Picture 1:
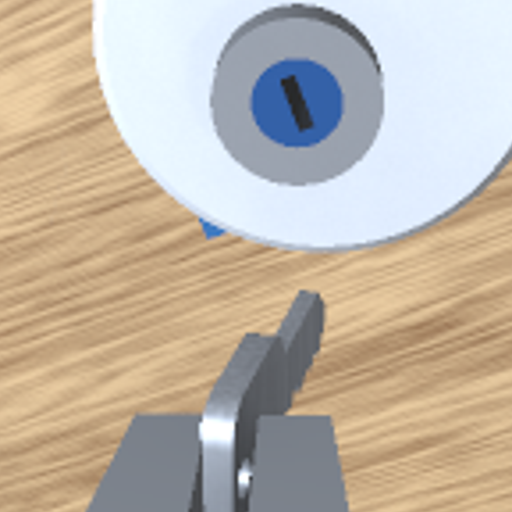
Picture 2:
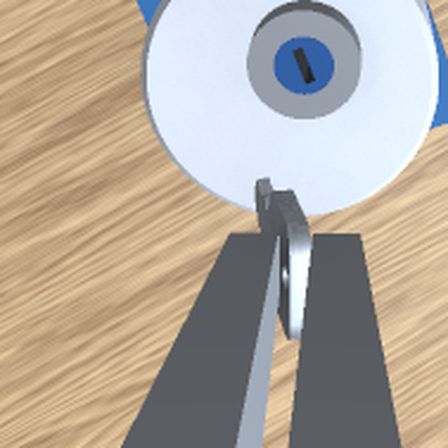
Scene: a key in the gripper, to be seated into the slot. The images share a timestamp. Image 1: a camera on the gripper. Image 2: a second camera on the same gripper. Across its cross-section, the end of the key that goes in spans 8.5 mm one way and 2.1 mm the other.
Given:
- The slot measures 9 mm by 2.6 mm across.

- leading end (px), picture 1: (315, 312)
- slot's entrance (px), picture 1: (297, 103)
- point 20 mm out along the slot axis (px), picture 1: (294, 143)
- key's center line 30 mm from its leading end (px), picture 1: (240, 455)
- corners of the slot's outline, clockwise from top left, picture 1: (279, 79), (294, 74), (314, 126), (299, 131)
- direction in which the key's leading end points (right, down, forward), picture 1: [0.24, -0.37, 0.90]
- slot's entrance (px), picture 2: (303, 65)
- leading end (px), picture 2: (261, 193)
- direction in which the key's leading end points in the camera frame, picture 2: [-0.23, -0.24, 0.94]
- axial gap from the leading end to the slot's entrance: 74 mm
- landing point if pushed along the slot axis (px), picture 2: (288, 56)
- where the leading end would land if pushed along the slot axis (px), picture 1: (320, 117)
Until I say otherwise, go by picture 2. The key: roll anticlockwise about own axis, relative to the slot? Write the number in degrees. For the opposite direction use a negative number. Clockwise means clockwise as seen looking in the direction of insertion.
-20.8
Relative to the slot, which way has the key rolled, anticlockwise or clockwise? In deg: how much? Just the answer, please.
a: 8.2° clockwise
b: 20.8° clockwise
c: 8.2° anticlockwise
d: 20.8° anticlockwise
b
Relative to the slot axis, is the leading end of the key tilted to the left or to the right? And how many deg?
left, 12.7°
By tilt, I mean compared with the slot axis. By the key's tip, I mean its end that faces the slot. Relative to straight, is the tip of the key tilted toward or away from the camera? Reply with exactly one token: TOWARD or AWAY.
AWAY
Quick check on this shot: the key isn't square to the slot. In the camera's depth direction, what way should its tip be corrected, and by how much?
Toward the camera, 6.5°
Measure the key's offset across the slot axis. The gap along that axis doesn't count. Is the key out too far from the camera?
No
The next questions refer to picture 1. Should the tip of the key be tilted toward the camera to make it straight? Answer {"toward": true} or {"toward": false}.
{"toward": false}
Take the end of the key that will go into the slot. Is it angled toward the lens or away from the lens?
Toward the lens
